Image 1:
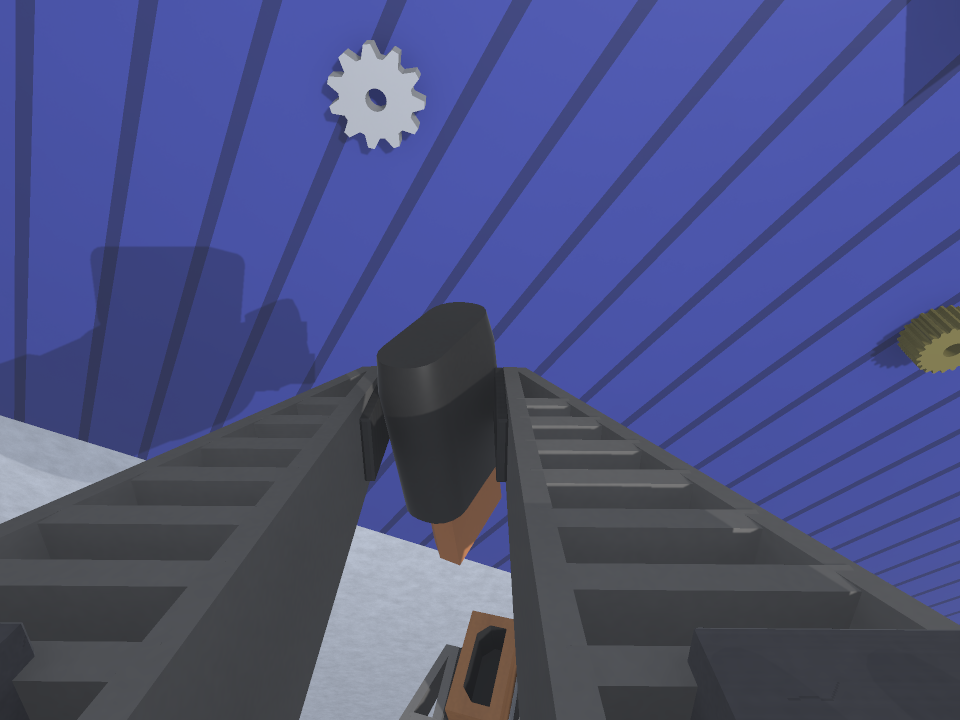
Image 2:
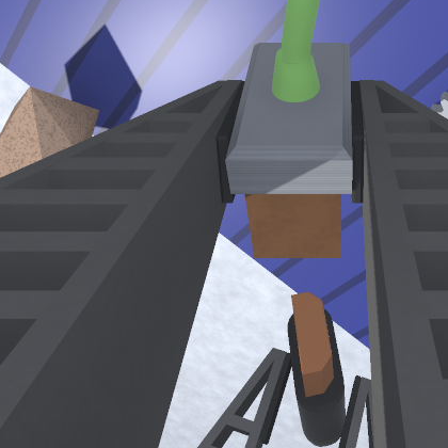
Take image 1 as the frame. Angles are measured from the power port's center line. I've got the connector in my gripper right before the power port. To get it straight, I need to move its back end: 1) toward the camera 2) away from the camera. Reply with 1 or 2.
1
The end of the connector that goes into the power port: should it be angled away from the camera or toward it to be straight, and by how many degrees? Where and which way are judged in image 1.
Away from the camera, 5°
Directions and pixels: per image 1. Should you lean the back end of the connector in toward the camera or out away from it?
toward
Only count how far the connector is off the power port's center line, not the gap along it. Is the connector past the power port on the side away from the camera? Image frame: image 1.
Yes
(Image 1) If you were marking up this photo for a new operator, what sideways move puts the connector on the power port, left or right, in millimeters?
Left, 3 mm
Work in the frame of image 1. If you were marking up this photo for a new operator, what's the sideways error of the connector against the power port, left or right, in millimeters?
Right, 3 mm
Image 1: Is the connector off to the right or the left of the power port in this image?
The right
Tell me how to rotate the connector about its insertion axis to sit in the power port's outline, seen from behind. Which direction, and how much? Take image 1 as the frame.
Counterclockwise, 12 degrees
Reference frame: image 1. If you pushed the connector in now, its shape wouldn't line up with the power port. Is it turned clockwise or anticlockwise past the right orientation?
It's turned clockwise past it.
